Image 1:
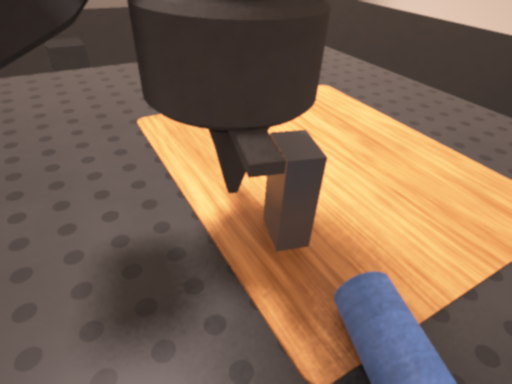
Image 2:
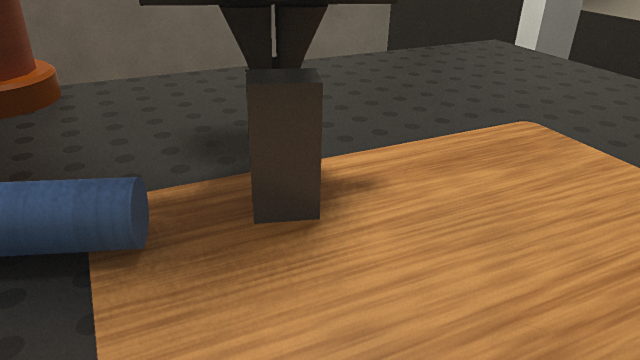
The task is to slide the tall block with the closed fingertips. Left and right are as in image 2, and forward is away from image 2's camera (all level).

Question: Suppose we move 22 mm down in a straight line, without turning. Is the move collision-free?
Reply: Yes.
